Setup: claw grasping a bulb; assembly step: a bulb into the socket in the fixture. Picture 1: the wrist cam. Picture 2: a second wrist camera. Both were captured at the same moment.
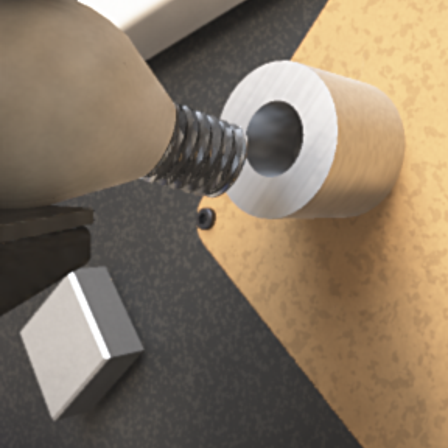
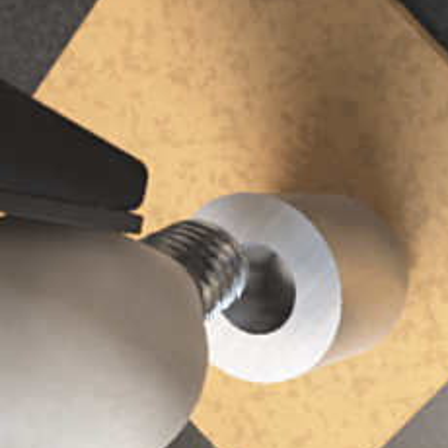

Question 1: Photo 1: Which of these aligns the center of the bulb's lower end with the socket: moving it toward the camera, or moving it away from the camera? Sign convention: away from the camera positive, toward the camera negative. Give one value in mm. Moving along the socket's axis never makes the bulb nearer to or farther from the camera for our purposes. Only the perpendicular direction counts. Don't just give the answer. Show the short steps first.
Photo 1: leading end at [224, 161], socket at [273, 138]
Photo 2: leading end at [204, 262], socket at [253, 289]
Let g be the gap along the axis, d the offset away from photo 1's camera, and s the offset downward in photo 1
s ≈ 4.6 mm
In photo 1 it looks 6.4 mm out along the axis: 0.7 g + 0.71 d - 0.02 s = 6.4
In photo 2 it looks 4.8 mm out along the axis: 0.6 g - 0.73 d - 0.33 s = 4.8
Solving: g = 9.8 mm, d = -0.6 mm
Answer: 0.6
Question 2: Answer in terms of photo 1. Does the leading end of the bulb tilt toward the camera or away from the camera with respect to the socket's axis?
toward
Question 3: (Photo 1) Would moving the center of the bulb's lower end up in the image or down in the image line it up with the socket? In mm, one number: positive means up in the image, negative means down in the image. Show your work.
Leading end at [224, 161], socket at [273, 138]
Gap along the axis ≈ 9.8 mm
Pushed straight in, it lands at [271, 165]
Its miss has a component of 27.2 px down in the image
Scale that way ≈ 5.94 px/mm
Offset = 27.2 / 5.94 = 4.6 mm
Answer: 4.6
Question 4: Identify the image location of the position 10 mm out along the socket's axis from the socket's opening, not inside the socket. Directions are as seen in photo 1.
[226, 132]
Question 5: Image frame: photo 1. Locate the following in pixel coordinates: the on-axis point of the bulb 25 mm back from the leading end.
[47, 105]
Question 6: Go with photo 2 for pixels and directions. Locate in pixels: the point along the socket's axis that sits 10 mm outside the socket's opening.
[203, 298]
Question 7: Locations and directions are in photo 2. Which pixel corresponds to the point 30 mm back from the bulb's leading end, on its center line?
[31, 365]
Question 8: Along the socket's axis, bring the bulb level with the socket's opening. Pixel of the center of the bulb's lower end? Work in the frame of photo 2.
[254, 257]
